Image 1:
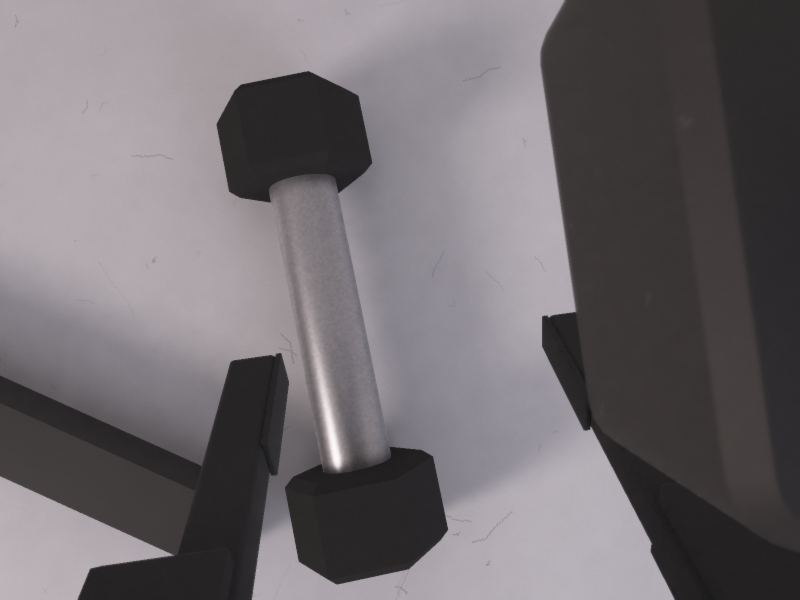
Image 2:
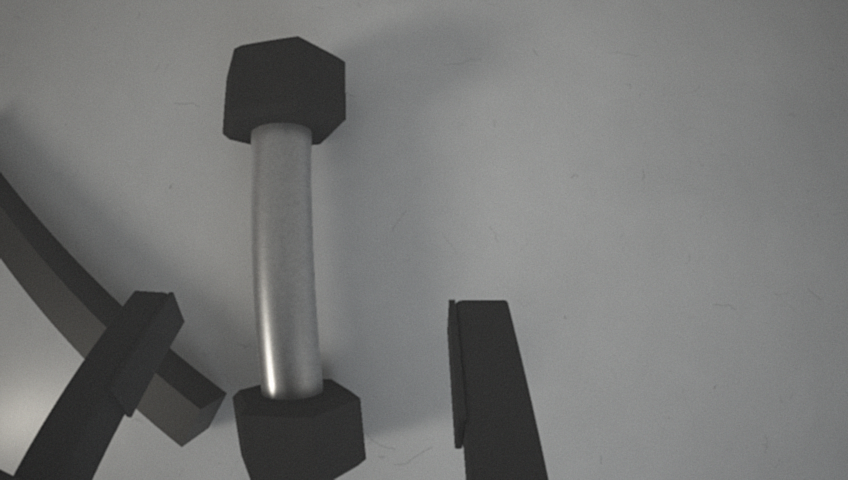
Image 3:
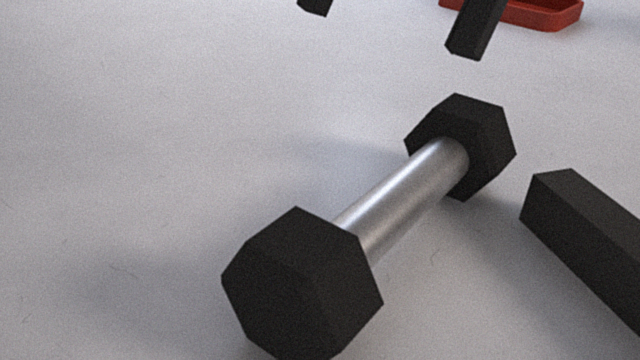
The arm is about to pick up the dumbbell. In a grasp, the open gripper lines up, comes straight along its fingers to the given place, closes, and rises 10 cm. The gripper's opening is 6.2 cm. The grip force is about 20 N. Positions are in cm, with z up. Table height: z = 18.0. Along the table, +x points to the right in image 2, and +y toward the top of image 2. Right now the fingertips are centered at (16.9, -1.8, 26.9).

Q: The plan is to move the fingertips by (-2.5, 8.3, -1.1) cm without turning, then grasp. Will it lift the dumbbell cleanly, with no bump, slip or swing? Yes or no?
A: No

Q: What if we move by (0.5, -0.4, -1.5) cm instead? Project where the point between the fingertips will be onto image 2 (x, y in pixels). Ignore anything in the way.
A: (337, 324)

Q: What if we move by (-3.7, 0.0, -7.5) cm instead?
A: (264, 293)

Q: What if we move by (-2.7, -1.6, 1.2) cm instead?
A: (170, 389)

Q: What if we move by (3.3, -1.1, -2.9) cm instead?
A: (446, 342)
